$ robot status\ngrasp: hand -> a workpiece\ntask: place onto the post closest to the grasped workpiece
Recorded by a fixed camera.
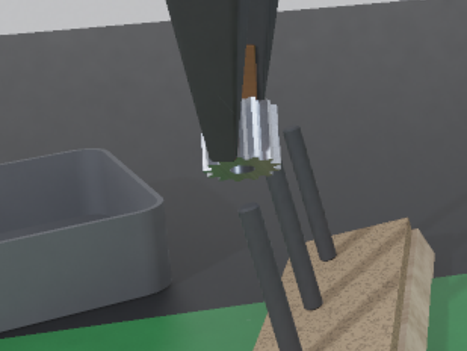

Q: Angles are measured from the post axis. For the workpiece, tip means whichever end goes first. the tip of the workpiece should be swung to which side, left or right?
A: right
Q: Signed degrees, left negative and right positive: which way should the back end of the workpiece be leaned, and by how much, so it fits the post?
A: -12.7°
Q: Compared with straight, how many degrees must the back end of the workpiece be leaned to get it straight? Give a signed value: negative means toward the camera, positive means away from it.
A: -32.0°
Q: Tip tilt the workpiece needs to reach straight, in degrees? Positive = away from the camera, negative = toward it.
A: +32.0°
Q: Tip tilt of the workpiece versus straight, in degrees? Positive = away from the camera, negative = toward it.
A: -32.0°
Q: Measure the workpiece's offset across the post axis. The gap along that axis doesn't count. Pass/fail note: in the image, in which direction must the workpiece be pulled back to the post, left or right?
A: Left
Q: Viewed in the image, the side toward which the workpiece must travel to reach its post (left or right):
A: Left
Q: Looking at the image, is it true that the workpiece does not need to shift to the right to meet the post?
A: Yes
